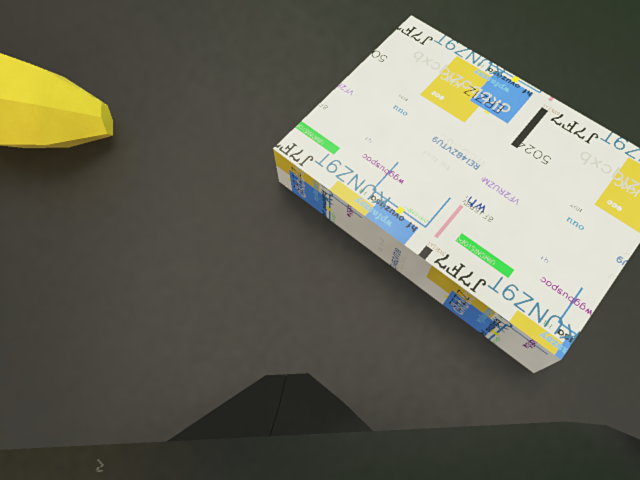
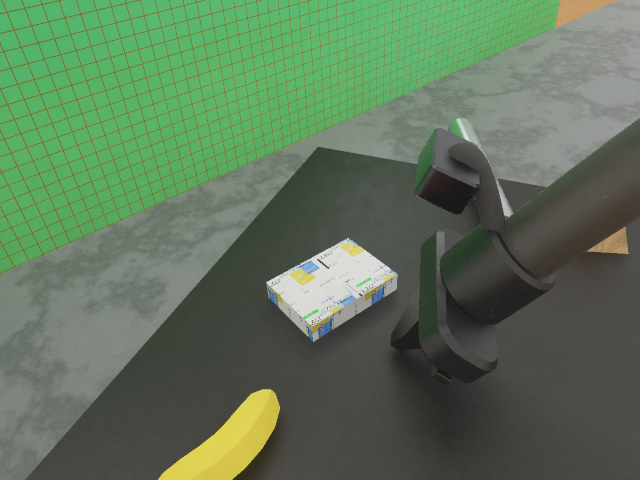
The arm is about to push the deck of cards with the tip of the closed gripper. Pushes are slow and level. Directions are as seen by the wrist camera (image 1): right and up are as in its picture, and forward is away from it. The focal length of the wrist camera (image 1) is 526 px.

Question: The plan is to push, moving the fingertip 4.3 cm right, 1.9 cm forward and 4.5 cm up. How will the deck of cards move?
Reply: It slides along with almost no turn.
